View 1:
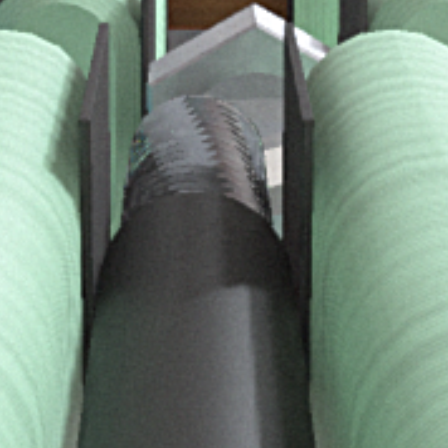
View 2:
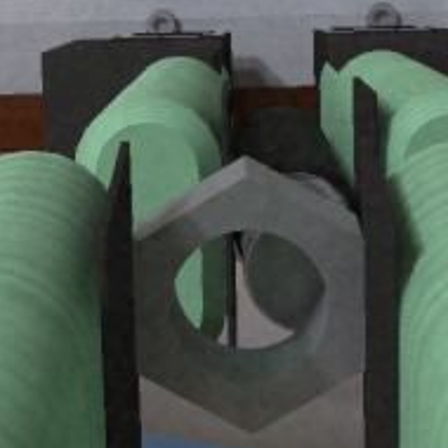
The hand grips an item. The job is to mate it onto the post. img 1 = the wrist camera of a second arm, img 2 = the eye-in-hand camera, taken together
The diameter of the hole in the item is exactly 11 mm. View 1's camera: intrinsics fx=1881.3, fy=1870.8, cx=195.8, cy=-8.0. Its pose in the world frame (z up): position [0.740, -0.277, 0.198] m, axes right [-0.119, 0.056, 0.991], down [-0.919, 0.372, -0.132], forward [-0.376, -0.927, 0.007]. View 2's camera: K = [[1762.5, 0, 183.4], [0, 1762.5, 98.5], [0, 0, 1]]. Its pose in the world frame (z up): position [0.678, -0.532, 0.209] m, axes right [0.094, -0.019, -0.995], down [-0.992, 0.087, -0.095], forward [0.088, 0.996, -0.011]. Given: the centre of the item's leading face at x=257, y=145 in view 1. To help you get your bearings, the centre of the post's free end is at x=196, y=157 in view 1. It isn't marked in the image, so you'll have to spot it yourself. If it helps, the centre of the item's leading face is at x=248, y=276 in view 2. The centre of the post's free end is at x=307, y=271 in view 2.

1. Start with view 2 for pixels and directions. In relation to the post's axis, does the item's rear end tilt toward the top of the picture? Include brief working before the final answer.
Leading end at x=248, y=276
10 mm back along its center line: x=249, y=312
If it were straight, that would be at x=248, y=301
The difference has a component of 11.2 px toward the bottom of the picture
At about 14.41 px/mm, that's 11.2 / 14.41 = 0.8 mm
Its rear end leans asin(0.8 / 10) = 5° that way, so its leading end points toward the top of the picture
Answer: no
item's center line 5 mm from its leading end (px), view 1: x=255, y=130
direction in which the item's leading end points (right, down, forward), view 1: [0.00, 0.15, -0.99]
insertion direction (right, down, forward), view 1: [0.00, 0.22, -0.97]
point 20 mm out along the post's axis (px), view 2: x=318, y=323
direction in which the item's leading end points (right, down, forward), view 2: [0.03, -0.15, 0.99]
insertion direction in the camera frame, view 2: [0.03, -0.07, 1.00]
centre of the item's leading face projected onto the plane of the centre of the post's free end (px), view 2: x=248, y=271
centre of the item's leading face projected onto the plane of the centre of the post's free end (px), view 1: x=258, y=155
